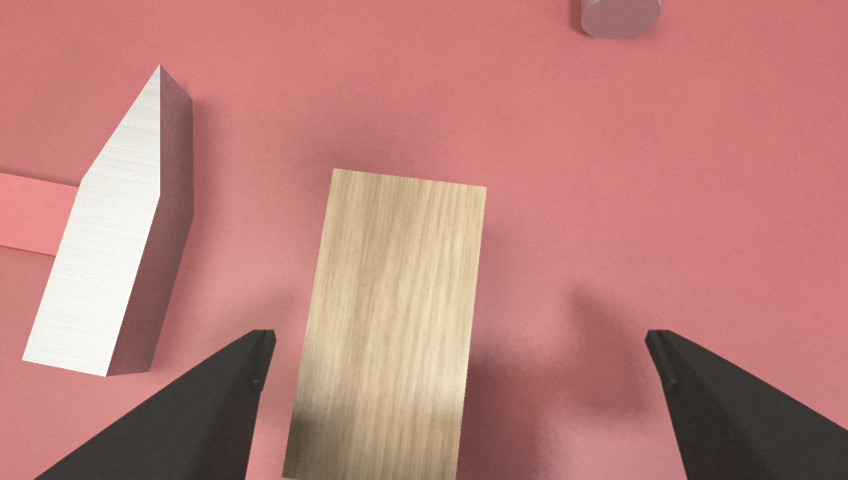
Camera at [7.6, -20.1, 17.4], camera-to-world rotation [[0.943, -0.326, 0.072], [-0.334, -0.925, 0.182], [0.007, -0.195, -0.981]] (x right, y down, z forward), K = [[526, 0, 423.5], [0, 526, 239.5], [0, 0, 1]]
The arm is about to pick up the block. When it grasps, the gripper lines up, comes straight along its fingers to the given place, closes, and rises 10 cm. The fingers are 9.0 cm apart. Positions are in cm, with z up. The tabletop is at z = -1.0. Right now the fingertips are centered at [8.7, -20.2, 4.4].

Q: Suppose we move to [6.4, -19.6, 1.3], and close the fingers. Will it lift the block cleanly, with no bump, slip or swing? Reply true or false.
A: true
